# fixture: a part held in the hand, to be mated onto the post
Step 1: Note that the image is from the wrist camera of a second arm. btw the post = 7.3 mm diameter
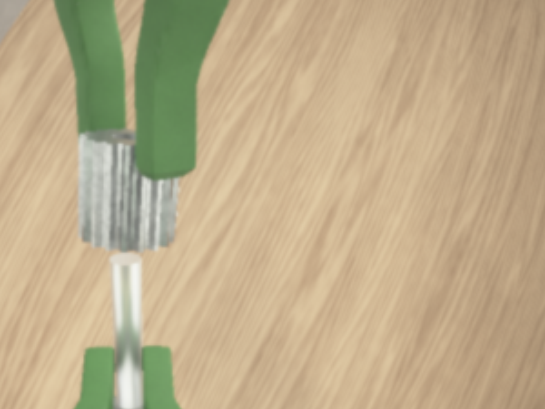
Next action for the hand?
Tilt the part's back end 3.6° left, pivoting on its leading end. Shift the part 2.7 mm farther from the camera. Then guide it straight on.

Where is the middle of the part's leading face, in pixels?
(126, 234)

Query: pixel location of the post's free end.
(125, 258)

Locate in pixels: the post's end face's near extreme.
(125, 265)

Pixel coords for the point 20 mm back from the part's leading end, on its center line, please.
(130, 145)

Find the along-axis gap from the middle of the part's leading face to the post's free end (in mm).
7.0 mm

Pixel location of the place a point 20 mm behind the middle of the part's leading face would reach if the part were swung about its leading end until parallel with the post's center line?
(124, 146)

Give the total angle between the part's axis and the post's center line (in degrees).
3.7°
